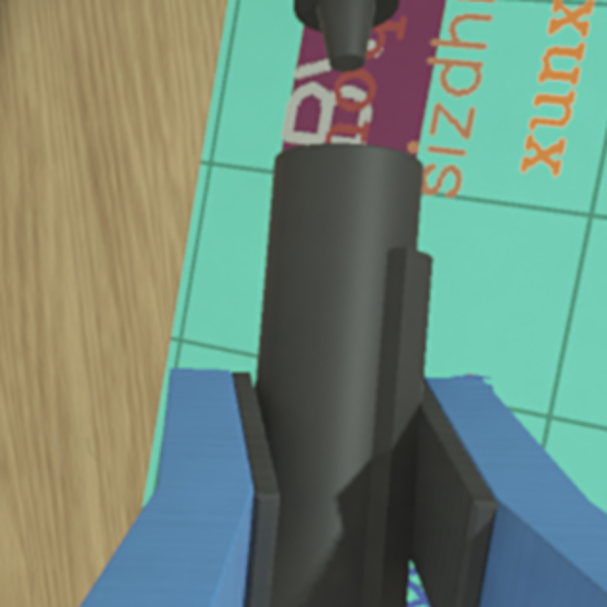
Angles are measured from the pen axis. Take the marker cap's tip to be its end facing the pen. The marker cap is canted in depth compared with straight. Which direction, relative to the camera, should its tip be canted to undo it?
Away from the camera
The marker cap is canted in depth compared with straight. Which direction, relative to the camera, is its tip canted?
Toward the camera
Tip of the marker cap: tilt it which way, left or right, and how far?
5.5° to the left
